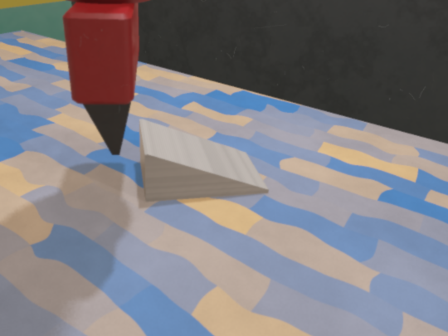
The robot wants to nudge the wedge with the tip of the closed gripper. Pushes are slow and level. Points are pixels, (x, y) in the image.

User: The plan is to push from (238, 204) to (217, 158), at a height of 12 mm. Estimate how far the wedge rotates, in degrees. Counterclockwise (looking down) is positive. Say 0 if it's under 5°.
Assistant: 36
